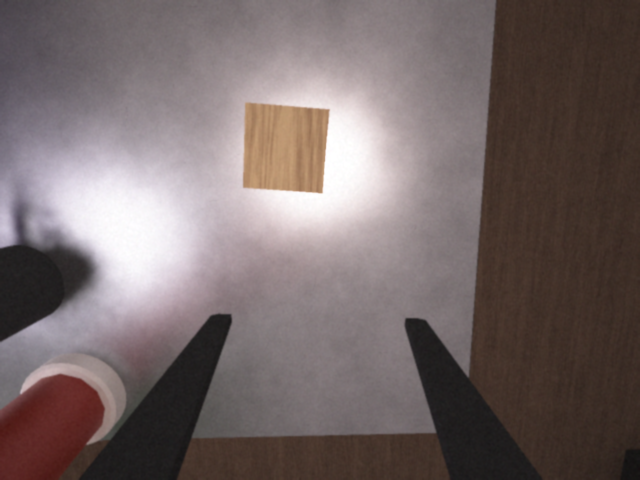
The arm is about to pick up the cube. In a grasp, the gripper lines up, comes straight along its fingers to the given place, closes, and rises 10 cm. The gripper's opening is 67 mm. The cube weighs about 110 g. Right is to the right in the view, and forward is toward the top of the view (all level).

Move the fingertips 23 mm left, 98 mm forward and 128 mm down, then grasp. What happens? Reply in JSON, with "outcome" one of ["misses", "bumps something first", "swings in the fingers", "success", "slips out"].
{"outcome": "success"}

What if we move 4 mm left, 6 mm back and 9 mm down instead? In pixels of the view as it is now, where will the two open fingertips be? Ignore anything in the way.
(227, 321) and (388, 325)

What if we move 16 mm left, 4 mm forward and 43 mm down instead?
(221, 272) and (352, 275)
